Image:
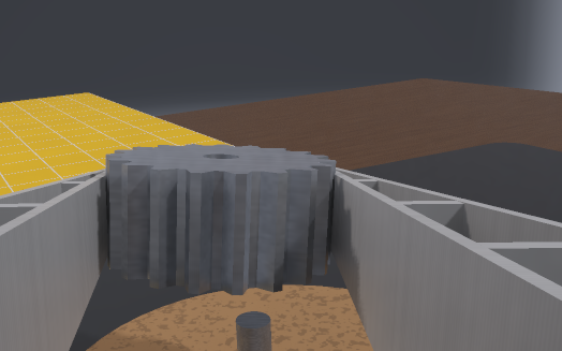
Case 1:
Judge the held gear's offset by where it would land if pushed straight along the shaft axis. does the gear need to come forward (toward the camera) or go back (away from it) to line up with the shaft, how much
forward, 6.1 mm

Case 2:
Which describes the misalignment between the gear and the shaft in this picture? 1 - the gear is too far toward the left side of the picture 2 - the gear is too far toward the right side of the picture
1

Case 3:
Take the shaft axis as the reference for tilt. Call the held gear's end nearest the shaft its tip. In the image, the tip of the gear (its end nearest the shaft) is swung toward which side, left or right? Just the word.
left

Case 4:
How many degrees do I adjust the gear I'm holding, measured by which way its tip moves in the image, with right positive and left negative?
5°

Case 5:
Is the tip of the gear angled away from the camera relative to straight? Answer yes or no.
no

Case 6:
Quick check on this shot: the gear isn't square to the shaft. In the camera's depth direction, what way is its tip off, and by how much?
Toward the camera, 7°
